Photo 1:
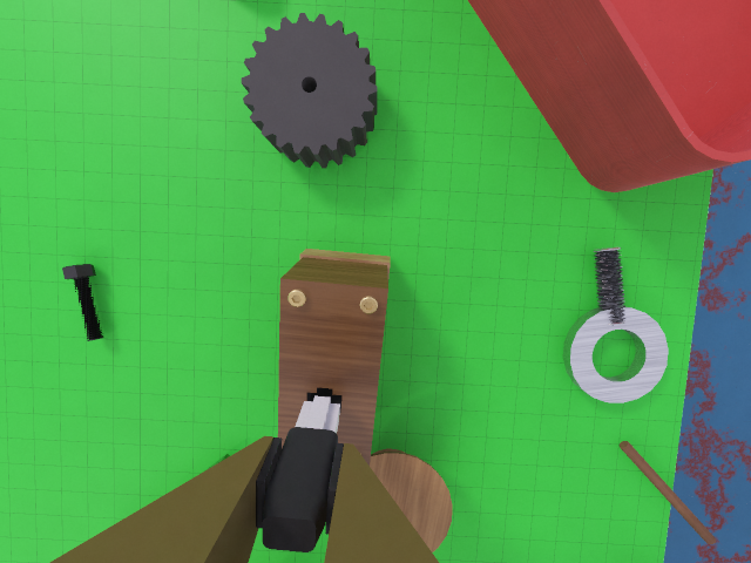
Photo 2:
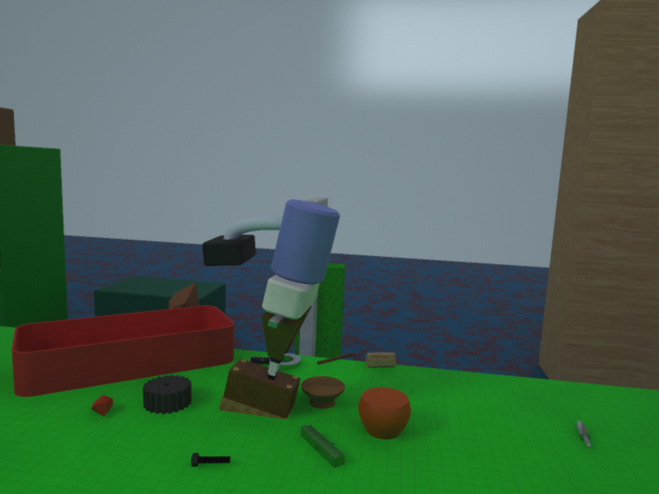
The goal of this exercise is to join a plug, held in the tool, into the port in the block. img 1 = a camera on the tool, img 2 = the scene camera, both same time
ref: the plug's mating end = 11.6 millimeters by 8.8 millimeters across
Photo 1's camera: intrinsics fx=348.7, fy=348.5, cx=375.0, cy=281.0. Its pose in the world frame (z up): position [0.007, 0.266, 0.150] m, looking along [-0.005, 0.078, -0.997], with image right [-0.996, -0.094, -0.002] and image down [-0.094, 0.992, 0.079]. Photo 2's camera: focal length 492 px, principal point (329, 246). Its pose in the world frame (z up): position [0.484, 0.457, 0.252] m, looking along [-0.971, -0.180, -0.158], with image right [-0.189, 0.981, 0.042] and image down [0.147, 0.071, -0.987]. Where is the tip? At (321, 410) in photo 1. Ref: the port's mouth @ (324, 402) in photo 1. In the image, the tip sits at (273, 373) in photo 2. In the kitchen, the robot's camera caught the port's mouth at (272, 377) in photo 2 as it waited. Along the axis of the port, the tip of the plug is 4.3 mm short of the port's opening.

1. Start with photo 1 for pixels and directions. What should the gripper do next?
It's lined up and straight, so push it straight in.
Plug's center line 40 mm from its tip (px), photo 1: (290, 528)
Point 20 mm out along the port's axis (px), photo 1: (312, 446)
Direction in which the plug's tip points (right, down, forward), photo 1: [0.02, -0.28, 0.96]
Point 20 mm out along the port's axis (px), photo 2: (276, 359)
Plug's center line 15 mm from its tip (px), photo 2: (276, 360)
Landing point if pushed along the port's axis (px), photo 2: (272, 377)
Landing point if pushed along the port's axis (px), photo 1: (324, 402)
